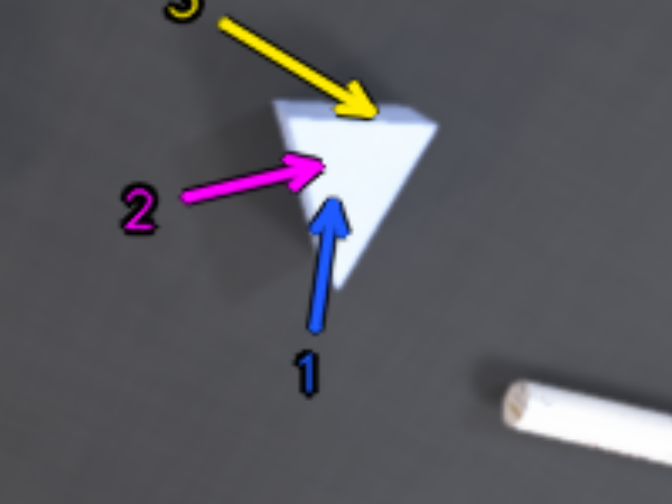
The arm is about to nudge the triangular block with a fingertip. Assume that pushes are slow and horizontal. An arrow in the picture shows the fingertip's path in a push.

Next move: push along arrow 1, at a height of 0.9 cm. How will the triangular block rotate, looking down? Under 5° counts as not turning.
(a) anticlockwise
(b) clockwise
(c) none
c
